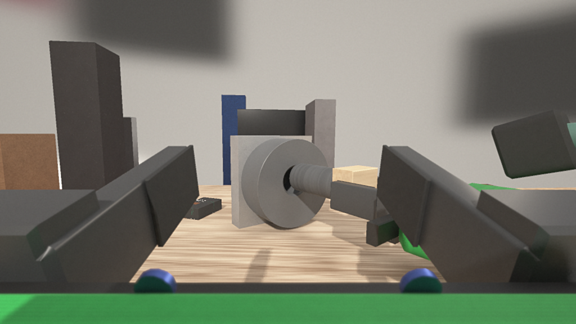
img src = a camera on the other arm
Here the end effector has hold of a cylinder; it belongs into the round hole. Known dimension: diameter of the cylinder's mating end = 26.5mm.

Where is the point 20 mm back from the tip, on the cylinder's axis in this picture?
(313, 179)
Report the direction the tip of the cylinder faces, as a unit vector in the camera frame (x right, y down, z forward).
[-0.63, -0.09, 0.77]
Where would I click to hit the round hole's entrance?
(295, 180)
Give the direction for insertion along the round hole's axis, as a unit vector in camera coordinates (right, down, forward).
[-0.57, -0.09, 0.81]
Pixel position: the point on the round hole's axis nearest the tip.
(299, 181)
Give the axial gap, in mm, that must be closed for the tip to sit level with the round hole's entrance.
5.5 mm
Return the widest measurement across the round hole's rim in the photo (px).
28
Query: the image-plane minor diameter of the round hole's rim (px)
22
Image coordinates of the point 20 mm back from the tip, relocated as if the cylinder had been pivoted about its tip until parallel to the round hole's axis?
(312, 179)
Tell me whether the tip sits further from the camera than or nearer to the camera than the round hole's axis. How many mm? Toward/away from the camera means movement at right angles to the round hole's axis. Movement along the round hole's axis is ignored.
1.6 mm nearer
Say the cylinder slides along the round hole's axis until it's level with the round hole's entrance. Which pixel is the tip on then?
(295, 175)
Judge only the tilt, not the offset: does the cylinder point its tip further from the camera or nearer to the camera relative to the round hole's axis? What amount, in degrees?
4° nearer
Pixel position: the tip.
(299, 176)
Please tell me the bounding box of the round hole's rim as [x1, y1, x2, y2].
[284, 167, 306, 194]
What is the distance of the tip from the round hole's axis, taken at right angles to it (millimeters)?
5.0
